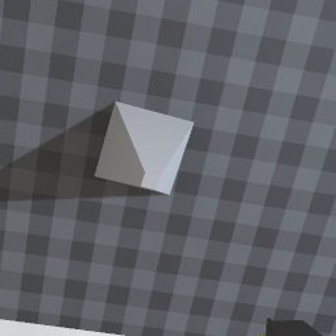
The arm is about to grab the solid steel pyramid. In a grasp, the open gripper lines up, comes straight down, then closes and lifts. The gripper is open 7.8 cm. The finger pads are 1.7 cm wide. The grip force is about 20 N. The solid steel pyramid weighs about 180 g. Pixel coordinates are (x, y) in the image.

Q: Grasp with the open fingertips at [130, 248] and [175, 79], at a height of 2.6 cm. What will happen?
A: It's held firmly, and lifts cleanly.
